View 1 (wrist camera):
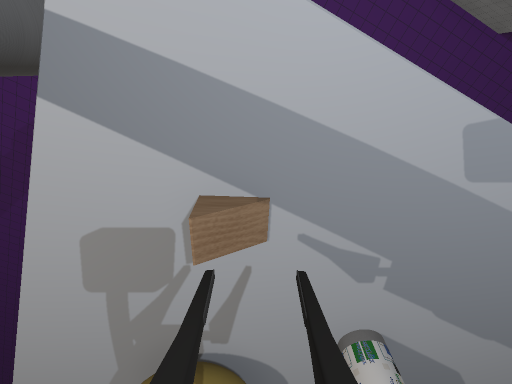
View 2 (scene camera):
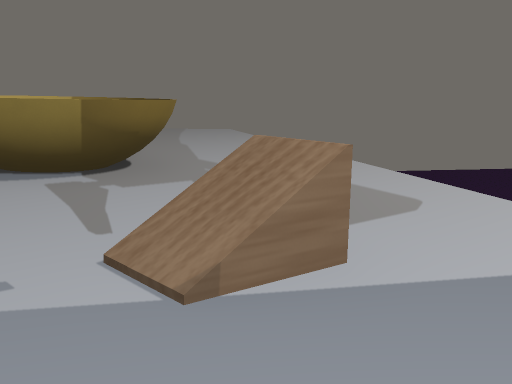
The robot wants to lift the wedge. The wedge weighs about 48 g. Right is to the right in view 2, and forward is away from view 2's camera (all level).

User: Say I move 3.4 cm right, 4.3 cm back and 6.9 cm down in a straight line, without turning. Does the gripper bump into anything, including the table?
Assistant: No
